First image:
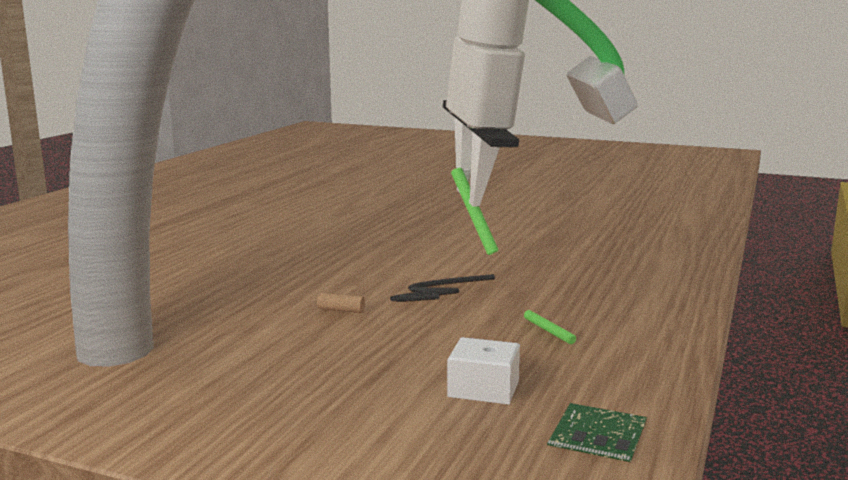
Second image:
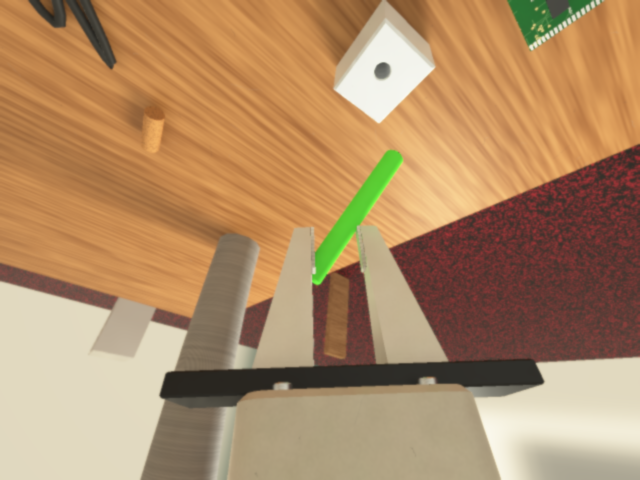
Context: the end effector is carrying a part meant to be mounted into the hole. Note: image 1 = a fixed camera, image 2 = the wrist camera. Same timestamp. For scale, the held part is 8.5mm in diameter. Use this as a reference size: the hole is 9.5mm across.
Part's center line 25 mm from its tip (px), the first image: (478, 220)
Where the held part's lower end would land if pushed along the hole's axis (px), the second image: (388, 72)
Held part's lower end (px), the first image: (493, 253)
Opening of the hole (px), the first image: (490, 348)
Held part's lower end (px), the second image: (395, 155)
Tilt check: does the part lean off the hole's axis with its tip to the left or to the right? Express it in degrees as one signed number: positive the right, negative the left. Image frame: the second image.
32
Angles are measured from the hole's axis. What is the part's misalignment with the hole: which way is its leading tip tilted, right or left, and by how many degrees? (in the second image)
Right, 32 degrees
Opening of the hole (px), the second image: (382, 71)
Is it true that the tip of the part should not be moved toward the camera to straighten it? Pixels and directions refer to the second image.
Yes
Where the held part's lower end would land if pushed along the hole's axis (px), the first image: (491, 350)
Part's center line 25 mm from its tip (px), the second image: (364, 199)
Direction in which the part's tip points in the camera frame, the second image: [0.57, -0.79, 0.22]
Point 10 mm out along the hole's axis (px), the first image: (490, 336)
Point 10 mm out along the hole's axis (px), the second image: (382, 80)
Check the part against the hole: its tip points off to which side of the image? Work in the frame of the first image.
Right
